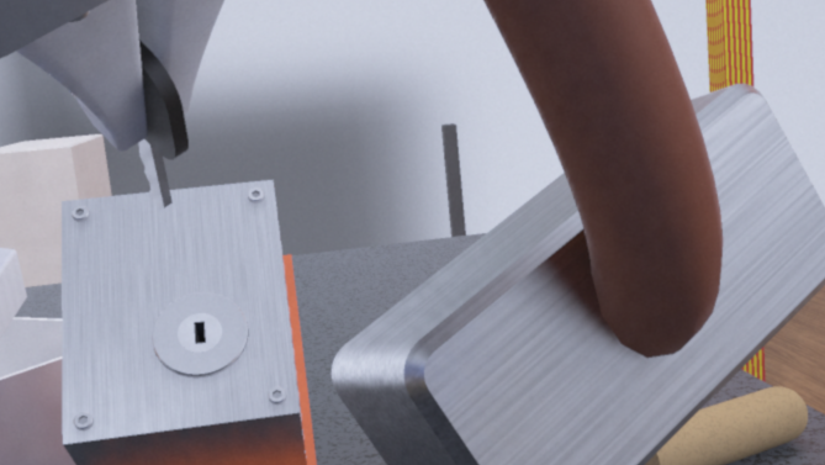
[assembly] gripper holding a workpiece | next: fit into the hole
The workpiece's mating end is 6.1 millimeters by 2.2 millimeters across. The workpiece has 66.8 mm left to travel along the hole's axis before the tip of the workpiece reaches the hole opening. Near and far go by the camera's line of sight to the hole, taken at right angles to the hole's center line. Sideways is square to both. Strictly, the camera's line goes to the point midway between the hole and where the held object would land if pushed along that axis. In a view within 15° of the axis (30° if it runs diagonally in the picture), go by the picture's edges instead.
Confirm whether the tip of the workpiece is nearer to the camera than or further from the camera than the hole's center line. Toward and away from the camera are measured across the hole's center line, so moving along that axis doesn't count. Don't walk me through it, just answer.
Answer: Nearer

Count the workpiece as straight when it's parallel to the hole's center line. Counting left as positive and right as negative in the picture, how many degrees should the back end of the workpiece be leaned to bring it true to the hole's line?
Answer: 2°

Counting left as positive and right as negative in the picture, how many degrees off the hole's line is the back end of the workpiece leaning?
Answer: -2°

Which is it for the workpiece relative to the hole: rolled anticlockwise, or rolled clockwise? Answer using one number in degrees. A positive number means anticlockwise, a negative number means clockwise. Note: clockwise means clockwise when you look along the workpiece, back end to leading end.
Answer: 34

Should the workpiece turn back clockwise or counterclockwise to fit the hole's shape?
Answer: clockwise

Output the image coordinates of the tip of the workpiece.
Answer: (161, 204)

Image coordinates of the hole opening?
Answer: (199, 332)

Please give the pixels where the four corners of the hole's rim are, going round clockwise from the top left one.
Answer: (193, 322), (204, 321), (206, 342), (195, 344)

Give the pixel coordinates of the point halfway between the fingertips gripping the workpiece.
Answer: (141, 117)

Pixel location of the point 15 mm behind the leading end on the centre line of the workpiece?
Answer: (152, 164)

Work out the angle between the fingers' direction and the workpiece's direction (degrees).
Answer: 0

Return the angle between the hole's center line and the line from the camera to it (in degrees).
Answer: 28

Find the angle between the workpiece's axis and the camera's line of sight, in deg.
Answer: 34

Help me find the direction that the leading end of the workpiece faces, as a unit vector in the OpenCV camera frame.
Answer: [-0.11, 0.50, 0.86]

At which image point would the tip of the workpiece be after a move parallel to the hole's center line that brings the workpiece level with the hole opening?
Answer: (200, 338)

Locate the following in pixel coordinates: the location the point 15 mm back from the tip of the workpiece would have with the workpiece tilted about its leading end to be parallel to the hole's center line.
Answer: (150, 165)
